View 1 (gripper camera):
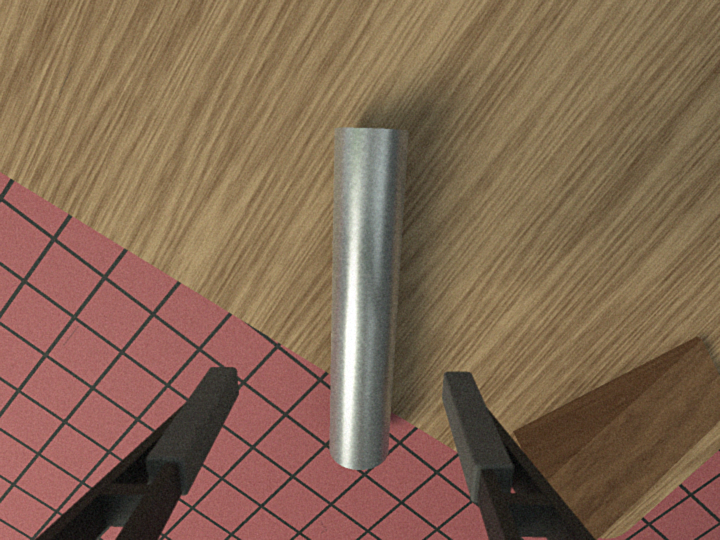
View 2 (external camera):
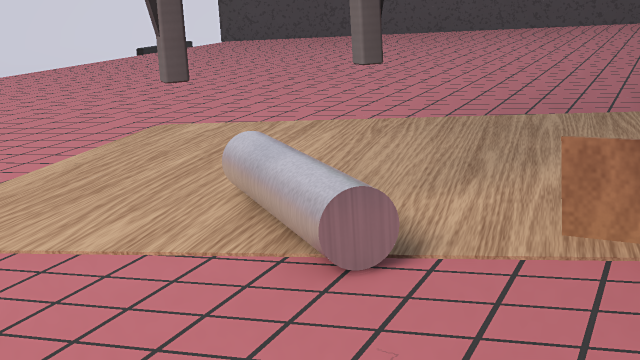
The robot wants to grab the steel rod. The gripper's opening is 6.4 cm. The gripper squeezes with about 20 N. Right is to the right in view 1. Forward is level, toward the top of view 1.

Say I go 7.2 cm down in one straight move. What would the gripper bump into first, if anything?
The table
